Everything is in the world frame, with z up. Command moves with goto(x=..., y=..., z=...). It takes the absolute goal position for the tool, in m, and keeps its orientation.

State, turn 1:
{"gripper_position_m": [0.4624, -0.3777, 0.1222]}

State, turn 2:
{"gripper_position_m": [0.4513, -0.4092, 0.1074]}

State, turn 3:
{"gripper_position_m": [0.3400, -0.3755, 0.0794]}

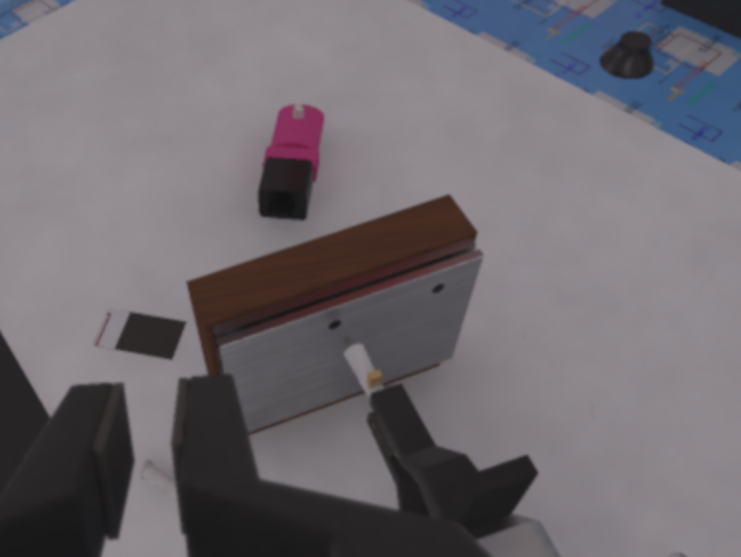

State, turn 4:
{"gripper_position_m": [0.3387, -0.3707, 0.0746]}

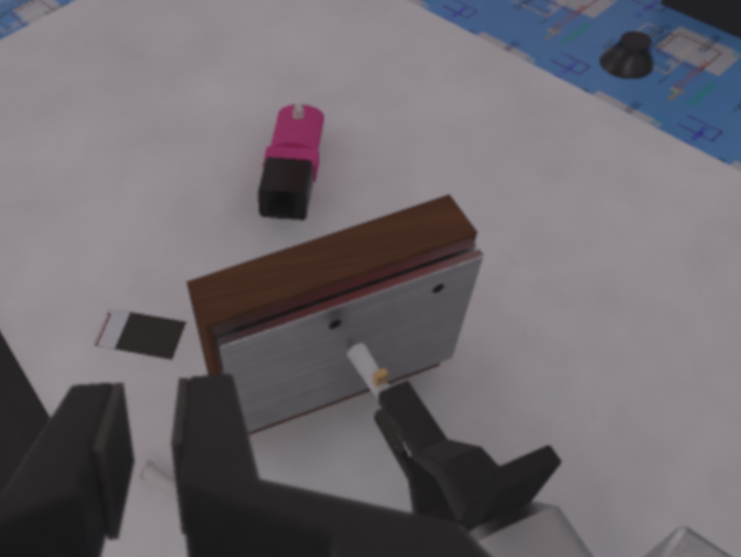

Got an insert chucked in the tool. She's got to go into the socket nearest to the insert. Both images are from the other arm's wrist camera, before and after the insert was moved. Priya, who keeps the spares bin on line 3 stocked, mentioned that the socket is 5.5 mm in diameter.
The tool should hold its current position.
goto(x=0.3387, y=-0.3707, z=0.0746)
